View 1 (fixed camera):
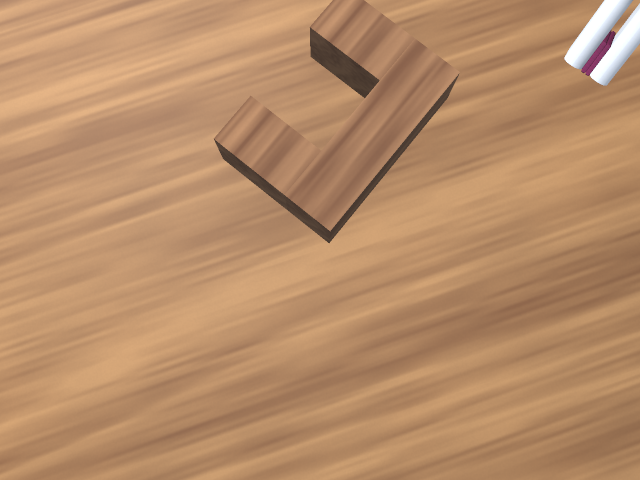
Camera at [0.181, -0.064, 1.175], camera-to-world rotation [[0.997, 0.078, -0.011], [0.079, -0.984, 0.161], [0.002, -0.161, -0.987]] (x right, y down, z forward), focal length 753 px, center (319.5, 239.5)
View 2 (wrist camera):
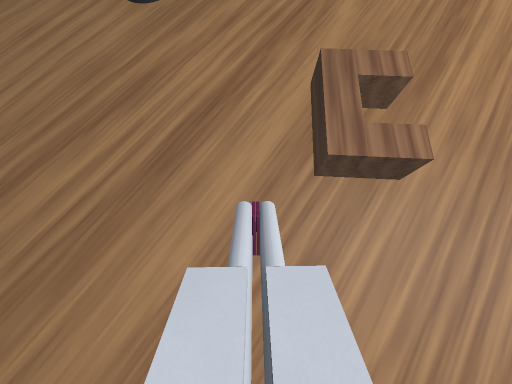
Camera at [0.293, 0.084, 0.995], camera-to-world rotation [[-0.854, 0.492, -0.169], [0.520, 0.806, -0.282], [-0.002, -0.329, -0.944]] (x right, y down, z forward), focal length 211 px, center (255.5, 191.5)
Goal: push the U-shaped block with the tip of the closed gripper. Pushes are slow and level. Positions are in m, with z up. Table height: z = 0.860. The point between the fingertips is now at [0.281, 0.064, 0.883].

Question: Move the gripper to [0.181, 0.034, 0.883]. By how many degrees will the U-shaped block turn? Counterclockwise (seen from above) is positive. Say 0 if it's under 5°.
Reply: 17
